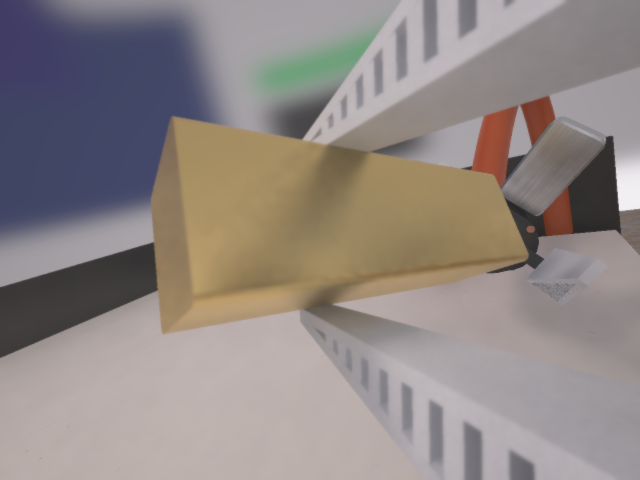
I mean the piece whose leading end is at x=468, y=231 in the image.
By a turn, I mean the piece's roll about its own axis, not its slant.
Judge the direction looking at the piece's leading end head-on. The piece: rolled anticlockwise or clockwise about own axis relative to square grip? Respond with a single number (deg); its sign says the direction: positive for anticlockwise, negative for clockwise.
-21

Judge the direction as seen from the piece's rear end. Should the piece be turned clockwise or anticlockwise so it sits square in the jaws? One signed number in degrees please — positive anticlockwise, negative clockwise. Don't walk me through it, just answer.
-21

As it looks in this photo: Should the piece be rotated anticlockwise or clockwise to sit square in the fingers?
clockwise
